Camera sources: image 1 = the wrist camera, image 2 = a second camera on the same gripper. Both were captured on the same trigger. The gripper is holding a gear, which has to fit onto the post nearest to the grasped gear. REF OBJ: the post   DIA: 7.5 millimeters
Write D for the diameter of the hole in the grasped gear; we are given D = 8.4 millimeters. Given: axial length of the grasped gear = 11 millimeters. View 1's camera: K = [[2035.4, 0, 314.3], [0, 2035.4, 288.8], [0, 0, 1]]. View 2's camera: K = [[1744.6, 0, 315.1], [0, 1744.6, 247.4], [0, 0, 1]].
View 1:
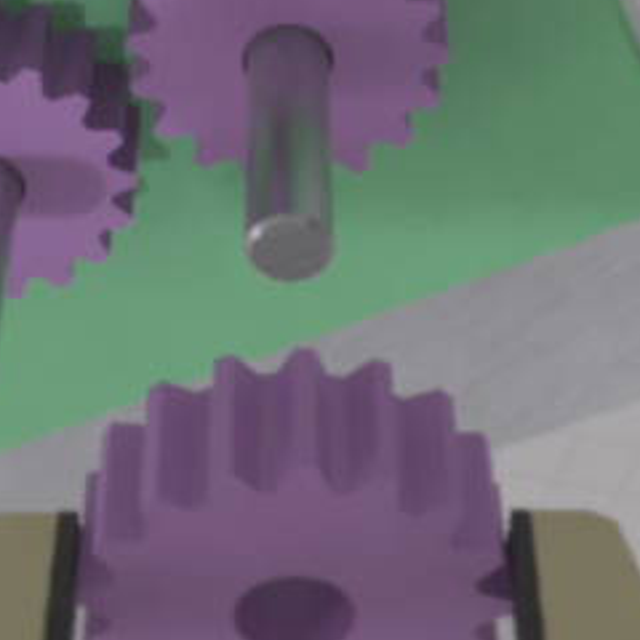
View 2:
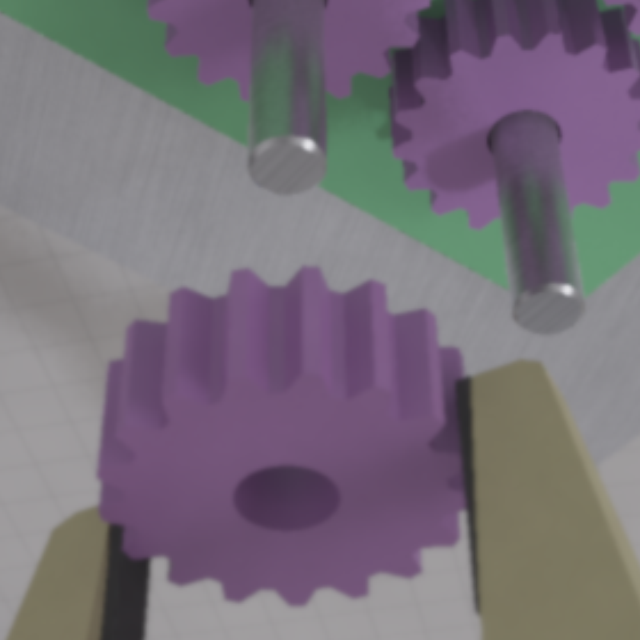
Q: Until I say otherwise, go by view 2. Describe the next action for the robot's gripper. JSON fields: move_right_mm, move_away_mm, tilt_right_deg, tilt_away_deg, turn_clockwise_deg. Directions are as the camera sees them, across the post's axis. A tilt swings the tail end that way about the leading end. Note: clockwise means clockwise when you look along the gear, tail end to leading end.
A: {"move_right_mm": -0.1, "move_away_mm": -0.2, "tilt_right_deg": 0, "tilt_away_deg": 0, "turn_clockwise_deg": 0}
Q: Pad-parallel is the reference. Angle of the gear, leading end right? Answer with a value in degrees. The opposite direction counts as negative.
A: 1
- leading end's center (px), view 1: [292, 497]
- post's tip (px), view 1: [289, 253]
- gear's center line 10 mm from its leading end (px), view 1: [294, 606]
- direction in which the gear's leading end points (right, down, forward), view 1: [-0.02, -0.67, 0.74]
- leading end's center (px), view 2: [287, 392]
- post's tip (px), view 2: [287, 169]
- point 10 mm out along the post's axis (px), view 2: [287, 245]
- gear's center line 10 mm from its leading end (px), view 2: [286, 489]
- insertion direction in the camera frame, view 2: [-0.01, -0.70, 0.71]
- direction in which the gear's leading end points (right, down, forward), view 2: [-0.01, -0.70, 0.71]
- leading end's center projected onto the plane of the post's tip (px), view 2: [288, 171]
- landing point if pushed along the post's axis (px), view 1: [290, 251]
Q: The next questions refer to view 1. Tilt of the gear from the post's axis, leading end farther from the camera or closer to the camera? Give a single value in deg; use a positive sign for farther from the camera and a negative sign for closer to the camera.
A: 0
